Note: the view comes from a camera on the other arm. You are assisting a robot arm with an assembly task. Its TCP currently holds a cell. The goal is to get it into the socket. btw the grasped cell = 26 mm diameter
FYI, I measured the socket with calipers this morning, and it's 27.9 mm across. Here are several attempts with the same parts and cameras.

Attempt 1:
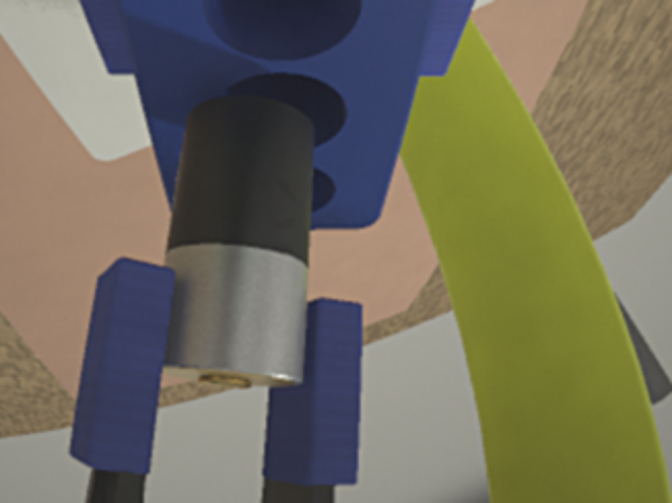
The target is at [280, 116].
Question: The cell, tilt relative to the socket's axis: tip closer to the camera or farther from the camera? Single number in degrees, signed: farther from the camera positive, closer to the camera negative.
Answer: -7.4
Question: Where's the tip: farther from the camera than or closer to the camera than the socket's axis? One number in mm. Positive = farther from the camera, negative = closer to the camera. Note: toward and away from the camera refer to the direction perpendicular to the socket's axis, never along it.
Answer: -2.0
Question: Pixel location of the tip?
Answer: [250, 127]
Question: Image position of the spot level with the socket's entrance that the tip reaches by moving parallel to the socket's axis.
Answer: [250, 110]

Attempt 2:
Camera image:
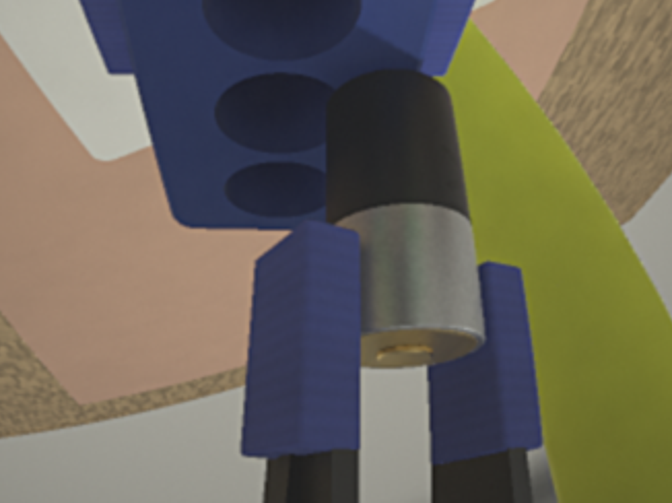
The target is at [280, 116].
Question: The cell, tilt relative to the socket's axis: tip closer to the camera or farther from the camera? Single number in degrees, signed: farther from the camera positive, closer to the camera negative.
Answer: 0.0
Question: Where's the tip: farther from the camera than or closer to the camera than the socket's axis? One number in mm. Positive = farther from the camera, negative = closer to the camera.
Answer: -2.1
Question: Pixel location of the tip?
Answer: [389, 109]
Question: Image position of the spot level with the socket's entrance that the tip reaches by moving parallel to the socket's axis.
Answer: [387, 101]

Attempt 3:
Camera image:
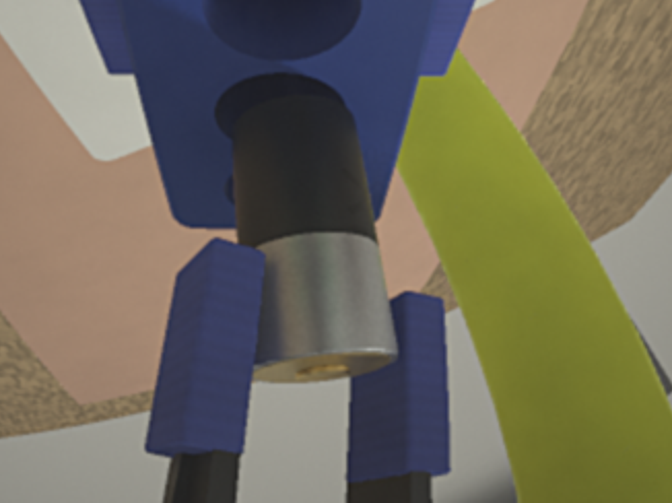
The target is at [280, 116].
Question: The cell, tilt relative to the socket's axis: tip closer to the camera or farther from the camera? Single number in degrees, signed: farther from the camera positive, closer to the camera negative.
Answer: -2.6
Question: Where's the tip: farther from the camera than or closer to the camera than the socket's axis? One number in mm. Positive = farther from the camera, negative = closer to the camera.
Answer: 1.4
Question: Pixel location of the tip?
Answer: [293, 131]
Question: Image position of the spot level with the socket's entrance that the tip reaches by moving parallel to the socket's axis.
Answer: [293, 120]

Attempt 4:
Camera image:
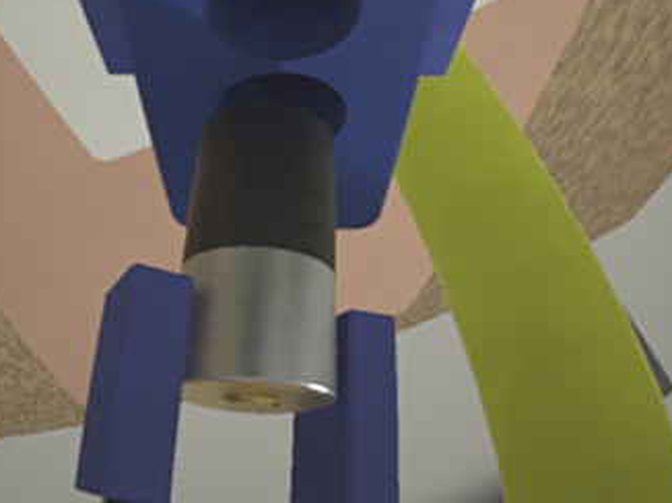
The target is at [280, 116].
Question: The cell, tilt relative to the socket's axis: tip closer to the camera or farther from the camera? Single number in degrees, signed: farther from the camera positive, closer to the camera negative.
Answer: 1.3
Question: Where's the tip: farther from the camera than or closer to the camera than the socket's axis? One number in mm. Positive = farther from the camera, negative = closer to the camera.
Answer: -4.2
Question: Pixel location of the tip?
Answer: [267, 142]
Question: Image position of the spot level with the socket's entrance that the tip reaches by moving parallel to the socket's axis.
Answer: [267, 103]

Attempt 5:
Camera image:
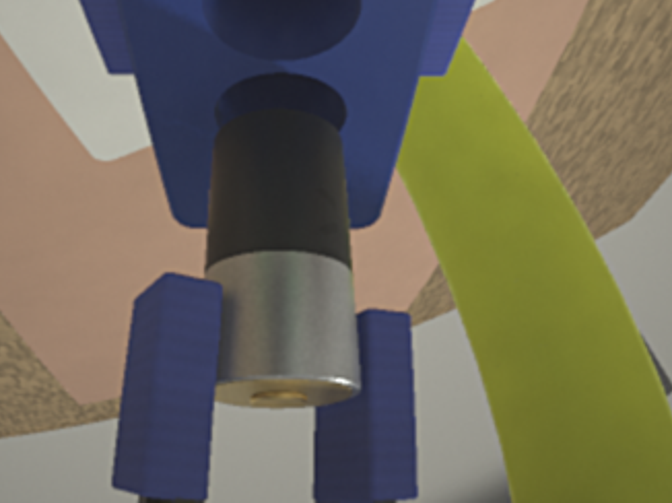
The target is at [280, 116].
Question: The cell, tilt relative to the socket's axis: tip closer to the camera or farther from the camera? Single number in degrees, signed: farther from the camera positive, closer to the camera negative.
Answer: 0.2
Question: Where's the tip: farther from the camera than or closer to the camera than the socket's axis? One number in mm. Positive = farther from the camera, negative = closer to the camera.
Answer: -0.3
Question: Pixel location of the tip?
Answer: [277, 147]
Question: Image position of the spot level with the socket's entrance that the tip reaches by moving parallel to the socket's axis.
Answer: [278, 115]

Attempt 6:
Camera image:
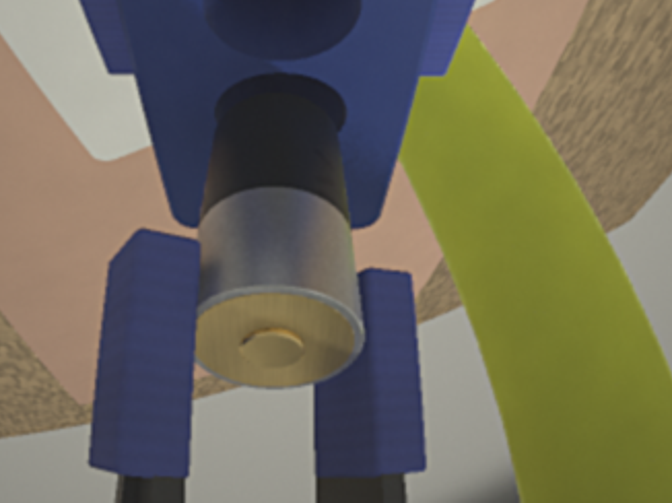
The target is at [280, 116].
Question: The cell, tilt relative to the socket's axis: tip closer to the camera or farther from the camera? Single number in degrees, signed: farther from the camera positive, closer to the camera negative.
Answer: 19.6
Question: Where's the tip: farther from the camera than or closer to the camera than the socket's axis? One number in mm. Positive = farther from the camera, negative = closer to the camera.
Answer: 2.0
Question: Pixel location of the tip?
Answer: [276, 145]
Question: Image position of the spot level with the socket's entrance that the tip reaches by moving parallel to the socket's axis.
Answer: [276, 122]

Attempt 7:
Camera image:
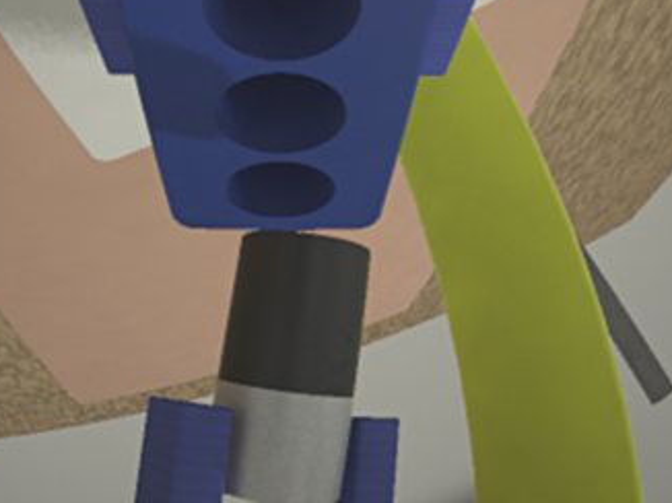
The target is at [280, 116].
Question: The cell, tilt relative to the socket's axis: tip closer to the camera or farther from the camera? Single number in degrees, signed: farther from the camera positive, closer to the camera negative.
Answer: -14.3
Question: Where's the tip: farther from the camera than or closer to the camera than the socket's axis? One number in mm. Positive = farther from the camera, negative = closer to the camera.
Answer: 10.3
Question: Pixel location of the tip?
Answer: [306, 245]
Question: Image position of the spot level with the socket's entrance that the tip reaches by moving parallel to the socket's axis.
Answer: [303, 144]

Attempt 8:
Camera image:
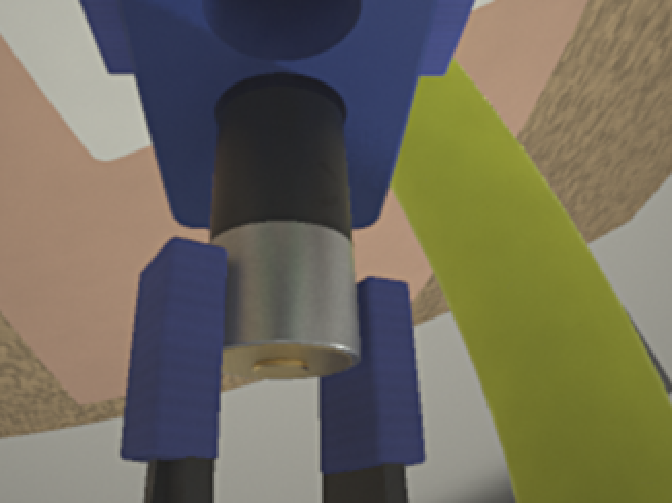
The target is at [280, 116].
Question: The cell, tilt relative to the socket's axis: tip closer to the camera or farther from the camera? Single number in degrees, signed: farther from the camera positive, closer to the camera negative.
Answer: 0.0
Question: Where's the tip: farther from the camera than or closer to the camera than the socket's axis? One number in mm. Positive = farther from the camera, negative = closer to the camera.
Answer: 0.0
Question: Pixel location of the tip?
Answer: [280, 125]
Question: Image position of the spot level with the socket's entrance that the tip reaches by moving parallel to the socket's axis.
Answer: [280, 116]
